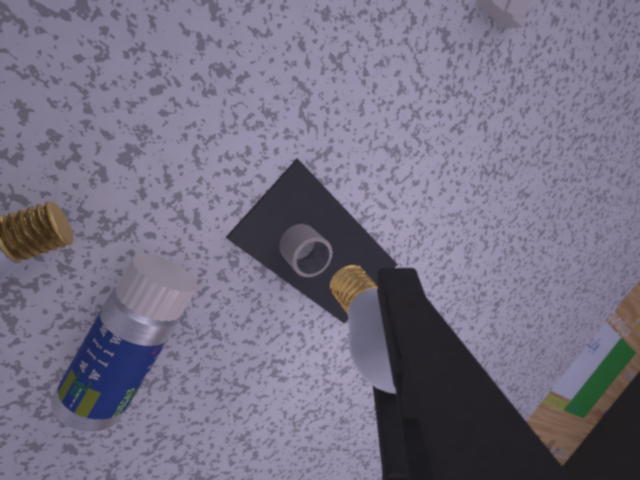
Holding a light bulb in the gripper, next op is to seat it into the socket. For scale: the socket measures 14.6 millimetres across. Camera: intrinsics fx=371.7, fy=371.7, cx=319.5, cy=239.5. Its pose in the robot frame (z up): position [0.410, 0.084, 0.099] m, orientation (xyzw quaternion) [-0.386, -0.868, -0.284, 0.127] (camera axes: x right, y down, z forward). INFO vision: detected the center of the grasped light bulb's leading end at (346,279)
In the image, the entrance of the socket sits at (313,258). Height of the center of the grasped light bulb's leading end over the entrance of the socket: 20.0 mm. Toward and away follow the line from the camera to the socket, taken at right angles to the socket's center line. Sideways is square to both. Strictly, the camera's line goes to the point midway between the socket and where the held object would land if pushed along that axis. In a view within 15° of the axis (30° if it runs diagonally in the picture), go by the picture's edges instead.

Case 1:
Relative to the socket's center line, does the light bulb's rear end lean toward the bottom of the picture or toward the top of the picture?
Down

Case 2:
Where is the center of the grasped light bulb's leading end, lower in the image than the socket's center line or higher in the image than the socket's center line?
Higher

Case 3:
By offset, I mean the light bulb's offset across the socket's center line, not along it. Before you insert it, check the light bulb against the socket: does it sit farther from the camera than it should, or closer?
Farther

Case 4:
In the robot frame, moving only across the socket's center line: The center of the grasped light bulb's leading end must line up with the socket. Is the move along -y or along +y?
-y

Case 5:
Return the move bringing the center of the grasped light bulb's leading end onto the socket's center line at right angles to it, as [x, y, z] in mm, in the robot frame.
[2.8, -2.4, 0.0]

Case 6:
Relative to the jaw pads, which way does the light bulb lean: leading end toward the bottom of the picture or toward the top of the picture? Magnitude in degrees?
Up, 8.5°

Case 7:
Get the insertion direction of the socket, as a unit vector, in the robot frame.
[0.00, 0.00, -1.00]

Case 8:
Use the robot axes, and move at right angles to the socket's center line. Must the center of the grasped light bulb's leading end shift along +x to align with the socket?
Yes

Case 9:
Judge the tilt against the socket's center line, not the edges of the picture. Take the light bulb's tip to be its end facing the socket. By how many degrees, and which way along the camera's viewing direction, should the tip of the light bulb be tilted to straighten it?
6.5° away from the camera

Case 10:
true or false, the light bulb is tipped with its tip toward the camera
true
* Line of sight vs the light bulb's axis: 50.0°
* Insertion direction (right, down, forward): [-0.44, -0.39, 0.81]
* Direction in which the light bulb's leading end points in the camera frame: [-0.43, -0.52, 0.73]
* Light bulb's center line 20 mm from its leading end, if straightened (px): (377,309)
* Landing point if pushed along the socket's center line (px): (321,255)
